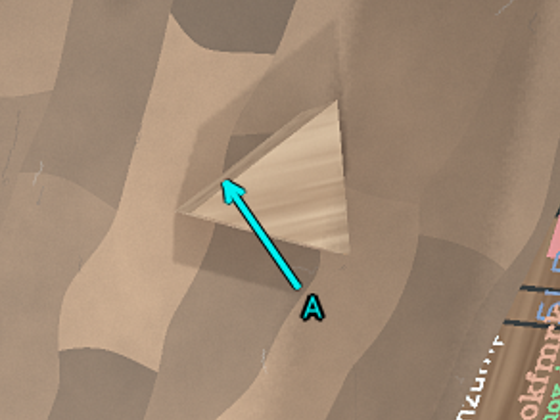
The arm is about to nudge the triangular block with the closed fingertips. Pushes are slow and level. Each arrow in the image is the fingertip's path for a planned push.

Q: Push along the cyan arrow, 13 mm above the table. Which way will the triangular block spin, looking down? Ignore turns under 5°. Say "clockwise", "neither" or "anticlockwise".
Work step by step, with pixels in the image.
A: The push goes from [297, 286] to [226, 183].
In the image, it goes mostly up.
The center of mass is at [277, 191].
The push's line passes left of the center of mass.
Pushing up, left of the center of mass, turns it clockwise.
Answer: clockwise
